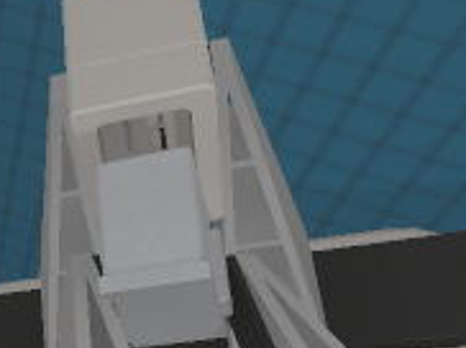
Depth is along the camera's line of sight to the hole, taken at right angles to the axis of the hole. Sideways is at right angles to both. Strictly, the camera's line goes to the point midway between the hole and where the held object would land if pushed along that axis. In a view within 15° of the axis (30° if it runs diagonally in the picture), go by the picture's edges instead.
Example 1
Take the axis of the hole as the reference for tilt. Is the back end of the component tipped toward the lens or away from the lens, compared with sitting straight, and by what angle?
Away from the lens, 14.3°

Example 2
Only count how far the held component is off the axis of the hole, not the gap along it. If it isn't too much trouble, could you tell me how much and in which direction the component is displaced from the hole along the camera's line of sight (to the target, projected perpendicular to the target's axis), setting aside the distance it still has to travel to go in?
4.8 mm toward the camera

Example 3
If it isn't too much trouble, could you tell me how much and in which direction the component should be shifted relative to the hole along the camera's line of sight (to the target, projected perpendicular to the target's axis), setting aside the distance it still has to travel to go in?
4.8 mm away from the camera

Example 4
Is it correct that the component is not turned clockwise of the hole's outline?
Yes

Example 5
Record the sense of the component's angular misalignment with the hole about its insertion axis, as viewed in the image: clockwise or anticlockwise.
anticlockwise

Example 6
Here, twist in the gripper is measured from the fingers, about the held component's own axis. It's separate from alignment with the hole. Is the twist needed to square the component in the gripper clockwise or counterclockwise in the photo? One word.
clockwise
